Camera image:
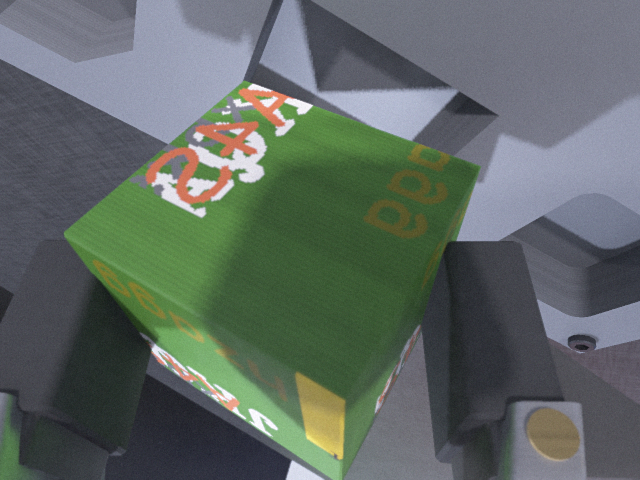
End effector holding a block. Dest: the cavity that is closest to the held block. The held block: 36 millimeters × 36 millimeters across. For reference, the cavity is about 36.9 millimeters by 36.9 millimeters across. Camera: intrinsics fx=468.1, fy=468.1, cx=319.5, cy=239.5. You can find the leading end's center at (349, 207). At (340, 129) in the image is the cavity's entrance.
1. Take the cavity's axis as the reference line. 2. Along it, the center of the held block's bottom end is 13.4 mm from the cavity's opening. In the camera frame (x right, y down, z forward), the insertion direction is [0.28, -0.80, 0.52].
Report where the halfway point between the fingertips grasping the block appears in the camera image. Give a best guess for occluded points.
(282, 283)
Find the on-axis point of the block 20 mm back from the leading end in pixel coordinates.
(280, 298)
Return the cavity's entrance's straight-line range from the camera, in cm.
8.4 cm
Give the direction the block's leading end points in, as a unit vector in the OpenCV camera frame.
[0.53, -0.68, 0.51]
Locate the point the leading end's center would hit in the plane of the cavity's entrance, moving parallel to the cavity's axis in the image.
(367, 150)
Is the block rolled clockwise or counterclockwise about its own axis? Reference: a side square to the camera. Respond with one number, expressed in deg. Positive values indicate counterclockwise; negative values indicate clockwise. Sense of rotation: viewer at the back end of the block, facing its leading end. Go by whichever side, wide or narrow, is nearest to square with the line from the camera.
23
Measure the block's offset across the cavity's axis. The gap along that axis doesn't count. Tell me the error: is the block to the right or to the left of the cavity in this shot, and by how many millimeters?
To the right, 5.8 millimeters
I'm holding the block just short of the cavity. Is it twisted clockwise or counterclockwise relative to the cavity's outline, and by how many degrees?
Counterclockwise, 27 degrees.
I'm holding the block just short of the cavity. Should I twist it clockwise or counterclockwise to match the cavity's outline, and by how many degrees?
Clockwise, 27 degrees.
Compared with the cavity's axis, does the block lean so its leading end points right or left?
Right
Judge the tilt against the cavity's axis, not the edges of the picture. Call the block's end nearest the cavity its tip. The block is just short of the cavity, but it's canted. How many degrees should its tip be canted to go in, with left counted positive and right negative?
+16°
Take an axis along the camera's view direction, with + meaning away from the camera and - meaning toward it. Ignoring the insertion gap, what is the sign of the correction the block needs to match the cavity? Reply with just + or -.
-
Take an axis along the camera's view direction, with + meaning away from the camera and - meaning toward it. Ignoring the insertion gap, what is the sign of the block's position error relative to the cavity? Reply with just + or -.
+
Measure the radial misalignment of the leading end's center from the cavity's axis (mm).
6.3
